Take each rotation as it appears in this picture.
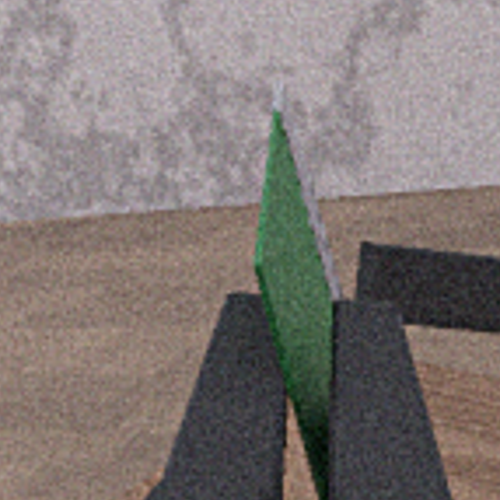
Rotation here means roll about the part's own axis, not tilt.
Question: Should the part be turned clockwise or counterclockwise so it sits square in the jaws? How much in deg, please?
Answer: clockwise, 17°
